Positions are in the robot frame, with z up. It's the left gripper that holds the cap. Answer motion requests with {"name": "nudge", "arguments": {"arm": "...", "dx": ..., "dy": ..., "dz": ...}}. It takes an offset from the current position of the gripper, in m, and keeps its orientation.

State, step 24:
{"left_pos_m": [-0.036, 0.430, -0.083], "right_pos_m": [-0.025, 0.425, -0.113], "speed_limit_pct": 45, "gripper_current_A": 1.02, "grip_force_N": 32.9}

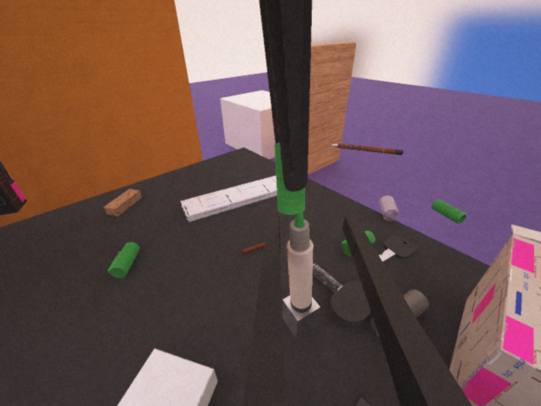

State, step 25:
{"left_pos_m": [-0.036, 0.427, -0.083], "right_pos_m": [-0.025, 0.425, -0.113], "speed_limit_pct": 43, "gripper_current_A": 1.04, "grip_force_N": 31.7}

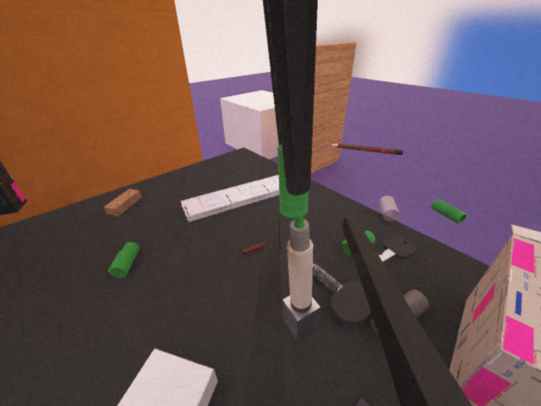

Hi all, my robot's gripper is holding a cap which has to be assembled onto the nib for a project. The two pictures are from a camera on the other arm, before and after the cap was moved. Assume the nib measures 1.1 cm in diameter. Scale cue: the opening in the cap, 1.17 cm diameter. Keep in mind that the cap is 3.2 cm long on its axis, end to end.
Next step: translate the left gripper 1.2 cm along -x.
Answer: {"name": "nudge", "arguments": {"arm": "left", "dx": -0.012, "dy": 0.000, "dz": 0.000}}
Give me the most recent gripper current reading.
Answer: 1.04 A
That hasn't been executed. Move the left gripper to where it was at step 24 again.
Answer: {"name": "nudge", "arguments": {"arm": "left", "dx": 0.000, "dy": 0.003, "dz": 0.000}}
